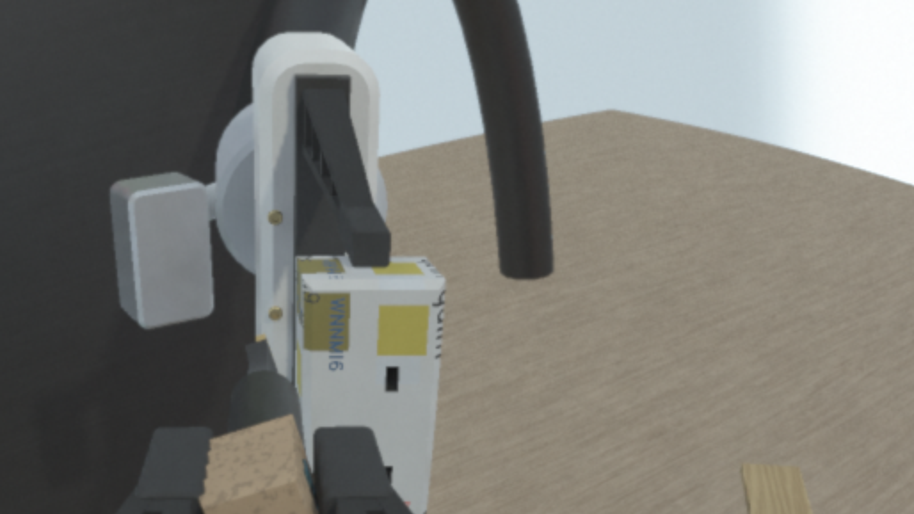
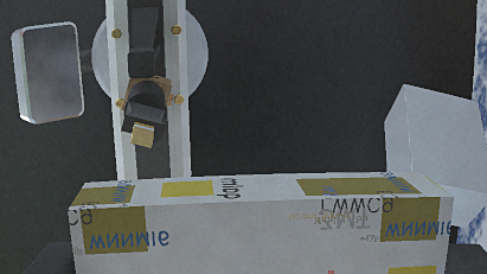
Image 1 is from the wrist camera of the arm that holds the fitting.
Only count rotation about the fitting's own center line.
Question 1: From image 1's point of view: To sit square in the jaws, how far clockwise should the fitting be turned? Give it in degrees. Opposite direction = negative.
18.3

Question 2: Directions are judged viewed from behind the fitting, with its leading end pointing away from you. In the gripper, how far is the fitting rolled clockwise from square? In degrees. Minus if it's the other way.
-18.3

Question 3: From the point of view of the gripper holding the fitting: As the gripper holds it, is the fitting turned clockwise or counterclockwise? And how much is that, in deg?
18.3° counterclockwise

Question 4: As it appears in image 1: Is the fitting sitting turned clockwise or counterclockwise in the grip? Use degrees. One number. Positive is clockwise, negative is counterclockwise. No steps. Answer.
-18.3
